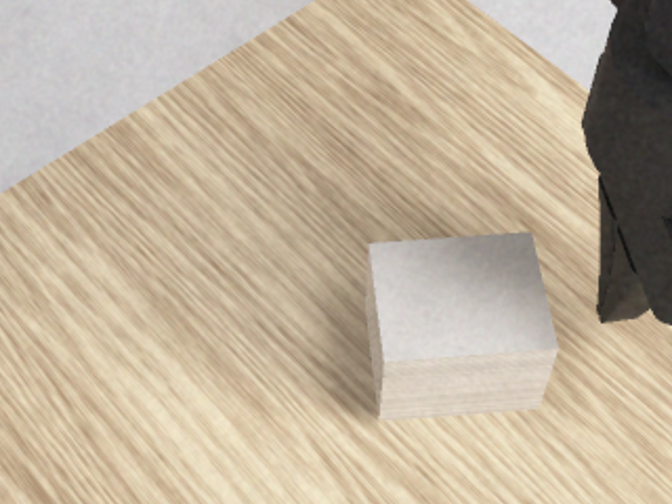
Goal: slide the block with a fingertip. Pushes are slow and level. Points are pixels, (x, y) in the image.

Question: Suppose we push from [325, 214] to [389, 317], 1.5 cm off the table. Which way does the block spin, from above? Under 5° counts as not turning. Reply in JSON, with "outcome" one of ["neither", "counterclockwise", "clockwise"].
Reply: {"outcome": "counterclockwise"}

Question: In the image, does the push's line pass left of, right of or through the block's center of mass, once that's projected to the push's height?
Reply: Left of it

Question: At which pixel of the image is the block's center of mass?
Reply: [454, 327]

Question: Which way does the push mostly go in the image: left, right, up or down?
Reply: down
